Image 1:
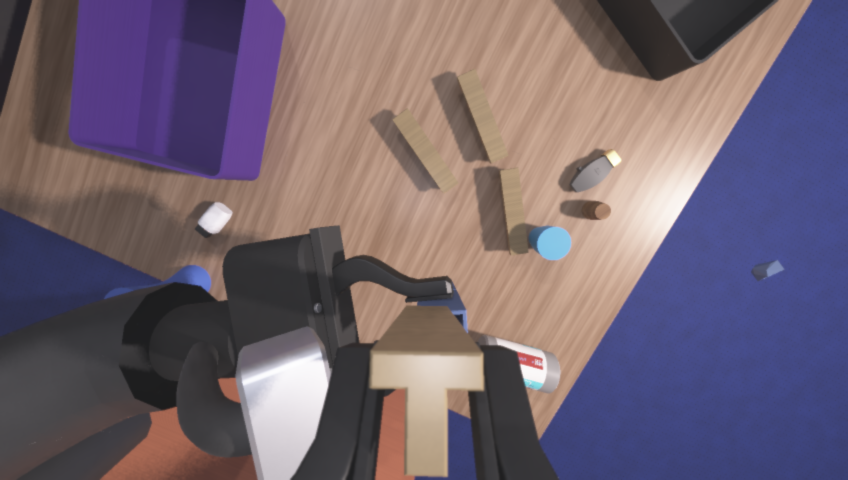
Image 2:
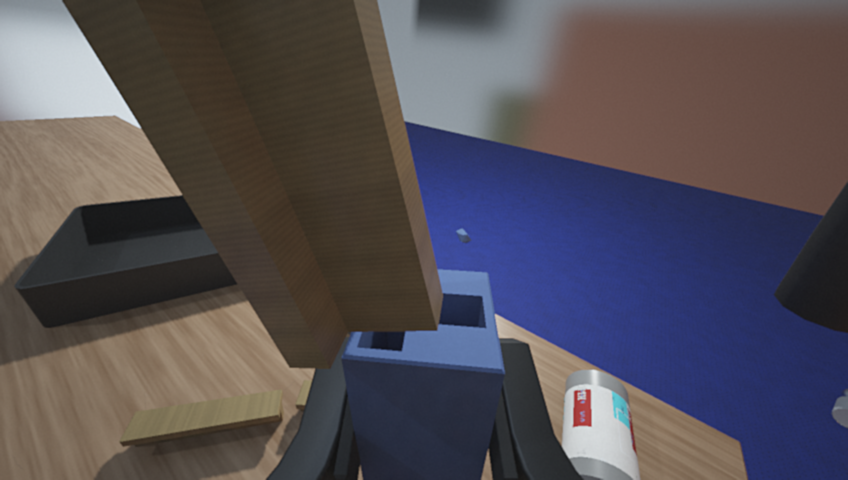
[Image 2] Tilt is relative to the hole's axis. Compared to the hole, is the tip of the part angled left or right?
Right.
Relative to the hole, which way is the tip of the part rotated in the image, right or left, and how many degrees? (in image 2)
Right, 12 degrees
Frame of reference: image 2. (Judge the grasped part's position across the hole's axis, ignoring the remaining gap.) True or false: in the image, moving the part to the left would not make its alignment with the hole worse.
False
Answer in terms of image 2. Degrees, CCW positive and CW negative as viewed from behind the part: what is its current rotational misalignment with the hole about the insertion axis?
-5°
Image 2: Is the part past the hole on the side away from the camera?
No
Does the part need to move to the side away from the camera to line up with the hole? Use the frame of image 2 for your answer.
Yes
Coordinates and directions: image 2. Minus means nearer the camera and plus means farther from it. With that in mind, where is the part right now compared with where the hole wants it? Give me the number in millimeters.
-6.1 mm
